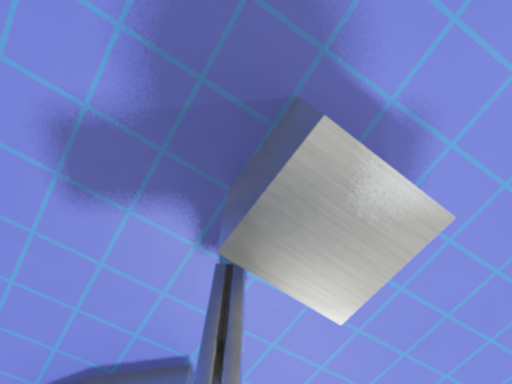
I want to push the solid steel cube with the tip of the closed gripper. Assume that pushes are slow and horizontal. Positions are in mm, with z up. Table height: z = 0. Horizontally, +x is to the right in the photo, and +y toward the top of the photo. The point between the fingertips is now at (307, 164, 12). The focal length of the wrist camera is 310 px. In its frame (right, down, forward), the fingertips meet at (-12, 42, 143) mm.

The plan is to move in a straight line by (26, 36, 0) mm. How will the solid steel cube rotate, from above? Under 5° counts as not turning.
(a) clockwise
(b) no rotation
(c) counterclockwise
b

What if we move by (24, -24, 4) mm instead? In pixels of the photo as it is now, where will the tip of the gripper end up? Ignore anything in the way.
(281, 331)

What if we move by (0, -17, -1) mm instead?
(231, 310)
